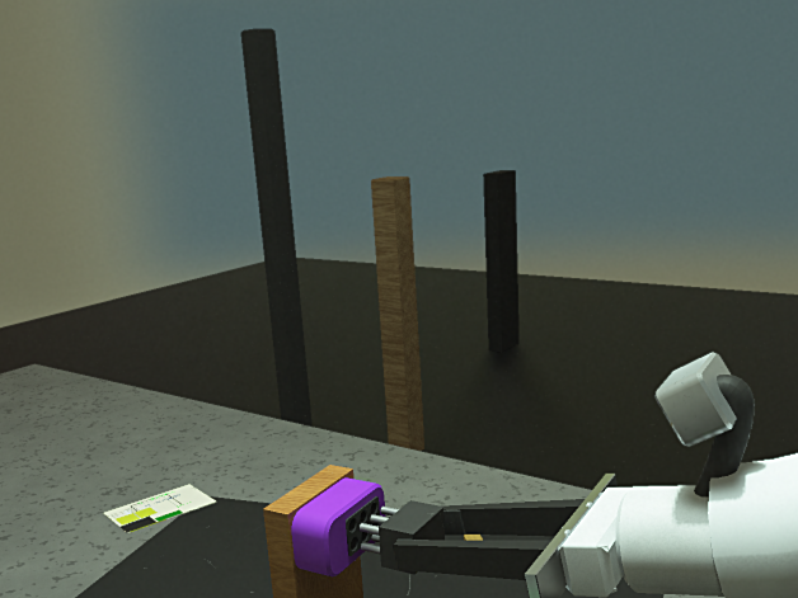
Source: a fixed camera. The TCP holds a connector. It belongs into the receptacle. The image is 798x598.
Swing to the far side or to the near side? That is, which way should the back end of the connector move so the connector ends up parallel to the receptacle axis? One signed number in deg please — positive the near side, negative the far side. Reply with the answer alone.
0.0
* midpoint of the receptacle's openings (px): x=364, y=525
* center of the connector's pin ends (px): x=373, y=527
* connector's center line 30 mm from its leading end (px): x=417, y=537
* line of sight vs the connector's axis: 60.8 degrees
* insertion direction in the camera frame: [-0.86, -0.10, 0.50]
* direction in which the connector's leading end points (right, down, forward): [-0.86, -0.10, 0.50]
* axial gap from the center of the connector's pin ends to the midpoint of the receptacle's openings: 5.9 mm
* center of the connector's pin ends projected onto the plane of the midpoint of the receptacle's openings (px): x=364, y=525
